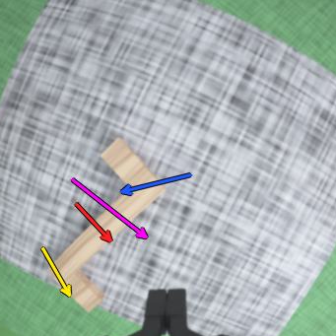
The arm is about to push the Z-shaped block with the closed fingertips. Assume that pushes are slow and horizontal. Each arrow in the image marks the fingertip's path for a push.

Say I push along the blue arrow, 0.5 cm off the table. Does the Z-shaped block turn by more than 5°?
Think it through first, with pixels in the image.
The push goes from (190, 175) to (122, 191).
In the image, it goes mostly left.
The center of mass is at (101, 231).
The push's line passes above the center of mass.
Pushing left, above the center of mass, turns it counterclockwise.
Answer: Yes
